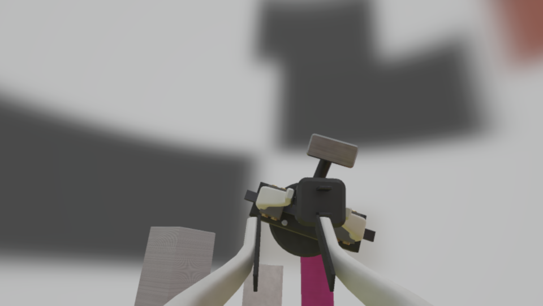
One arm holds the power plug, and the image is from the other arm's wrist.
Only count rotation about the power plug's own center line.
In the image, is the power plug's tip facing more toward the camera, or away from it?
toward
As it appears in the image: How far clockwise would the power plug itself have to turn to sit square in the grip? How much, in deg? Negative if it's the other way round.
+15
